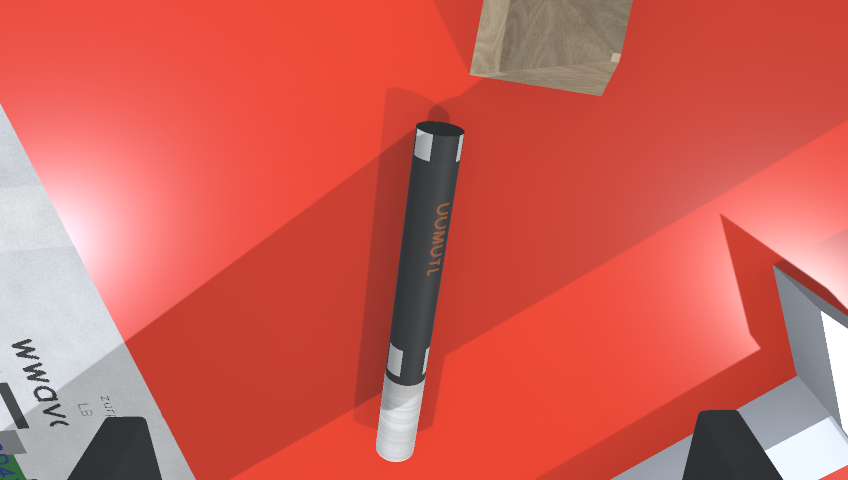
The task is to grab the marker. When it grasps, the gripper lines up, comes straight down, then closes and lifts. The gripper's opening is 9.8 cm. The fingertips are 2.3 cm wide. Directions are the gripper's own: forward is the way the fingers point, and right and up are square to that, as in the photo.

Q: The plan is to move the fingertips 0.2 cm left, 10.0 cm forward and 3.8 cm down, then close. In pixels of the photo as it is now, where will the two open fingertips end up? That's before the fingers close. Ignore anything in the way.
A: (278, 327) and (553, 324)

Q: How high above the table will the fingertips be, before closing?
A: 2.0 cm

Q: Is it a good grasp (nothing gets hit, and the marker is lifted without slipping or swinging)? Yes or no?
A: No

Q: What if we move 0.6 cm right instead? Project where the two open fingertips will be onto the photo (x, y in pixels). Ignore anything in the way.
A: (193, 467) and (718, 460)
